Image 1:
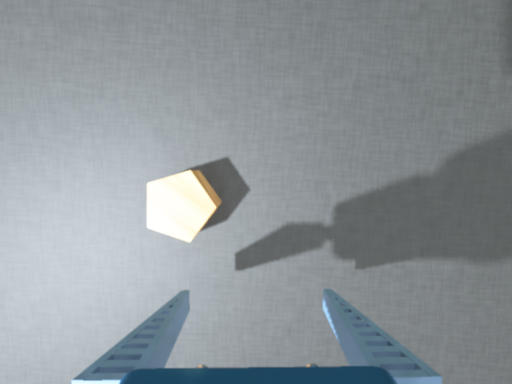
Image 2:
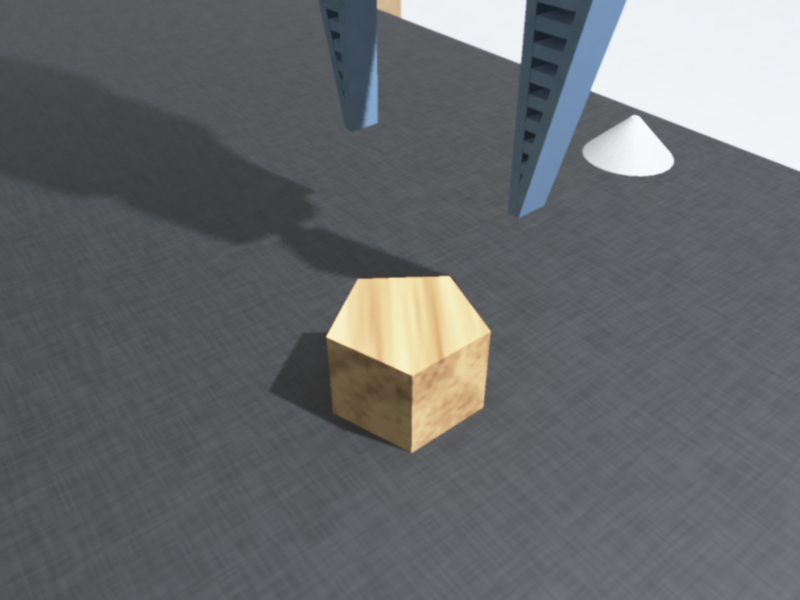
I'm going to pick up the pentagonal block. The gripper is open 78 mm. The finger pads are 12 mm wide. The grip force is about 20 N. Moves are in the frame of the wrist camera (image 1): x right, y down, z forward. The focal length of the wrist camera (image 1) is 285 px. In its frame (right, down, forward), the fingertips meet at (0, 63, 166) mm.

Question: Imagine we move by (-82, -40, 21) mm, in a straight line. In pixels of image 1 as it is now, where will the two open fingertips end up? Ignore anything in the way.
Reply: (71, 227) and (190, 226)

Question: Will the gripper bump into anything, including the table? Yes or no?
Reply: Yes

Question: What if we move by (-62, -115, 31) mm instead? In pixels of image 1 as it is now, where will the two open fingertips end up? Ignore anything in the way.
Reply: (110, 117) and (223, 116)

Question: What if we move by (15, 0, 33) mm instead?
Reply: (221, 282) and (333, 281)

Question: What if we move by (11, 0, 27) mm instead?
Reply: (214, 285) and (329, 284)
